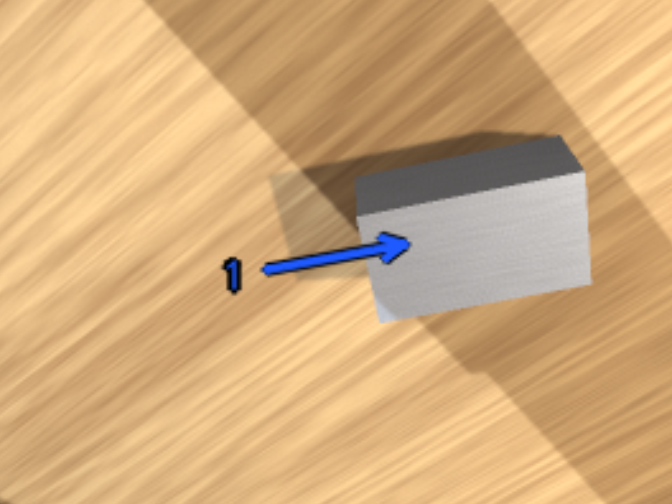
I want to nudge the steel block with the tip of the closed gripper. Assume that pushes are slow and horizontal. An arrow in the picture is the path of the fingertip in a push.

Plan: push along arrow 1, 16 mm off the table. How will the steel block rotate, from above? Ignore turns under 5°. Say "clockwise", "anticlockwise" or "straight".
straight
